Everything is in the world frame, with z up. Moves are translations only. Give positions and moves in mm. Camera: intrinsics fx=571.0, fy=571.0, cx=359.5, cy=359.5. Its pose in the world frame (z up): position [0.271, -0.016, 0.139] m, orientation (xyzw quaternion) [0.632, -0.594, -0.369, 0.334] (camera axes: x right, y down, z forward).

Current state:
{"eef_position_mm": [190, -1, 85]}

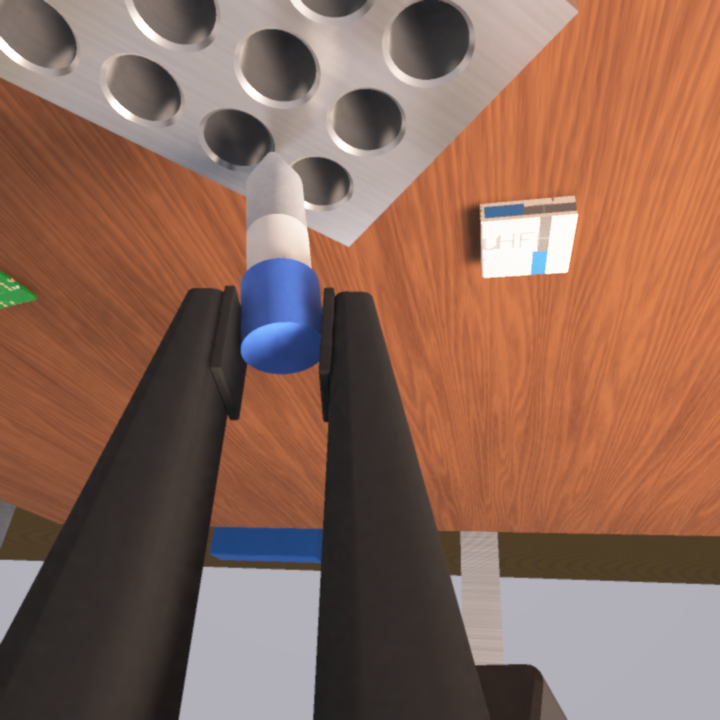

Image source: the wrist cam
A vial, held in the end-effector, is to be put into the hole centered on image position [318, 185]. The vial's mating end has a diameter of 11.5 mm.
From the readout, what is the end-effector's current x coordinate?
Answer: 190
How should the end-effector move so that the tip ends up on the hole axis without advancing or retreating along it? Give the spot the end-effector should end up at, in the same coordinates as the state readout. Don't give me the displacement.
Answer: [181, -10, 85]
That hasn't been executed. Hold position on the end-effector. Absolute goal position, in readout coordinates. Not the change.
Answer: [190, -1, 85]
